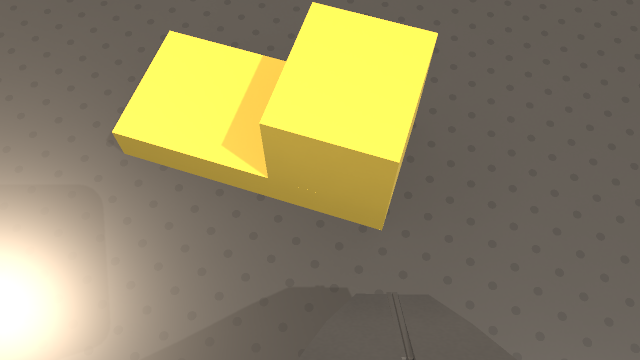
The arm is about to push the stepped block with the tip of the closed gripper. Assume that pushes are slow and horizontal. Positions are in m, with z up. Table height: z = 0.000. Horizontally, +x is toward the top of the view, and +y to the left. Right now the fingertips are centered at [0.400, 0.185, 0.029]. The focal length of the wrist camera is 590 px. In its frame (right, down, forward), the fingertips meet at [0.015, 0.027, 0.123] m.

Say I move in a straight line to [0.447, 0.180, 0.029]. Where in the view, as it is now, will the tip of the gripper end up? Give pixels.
[401, 115]

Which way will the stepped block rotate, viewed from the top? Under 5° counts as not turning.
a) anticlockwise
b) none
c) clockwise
a

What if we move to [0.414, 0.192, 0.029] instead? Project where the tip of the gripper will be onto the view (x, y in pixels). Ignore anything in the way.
[359, 243]

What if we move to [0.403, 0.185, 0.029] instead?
[390, 292]

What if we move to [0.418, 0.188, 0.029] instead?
[375, 225]

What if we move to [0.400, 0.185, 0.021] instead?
[387, 316]
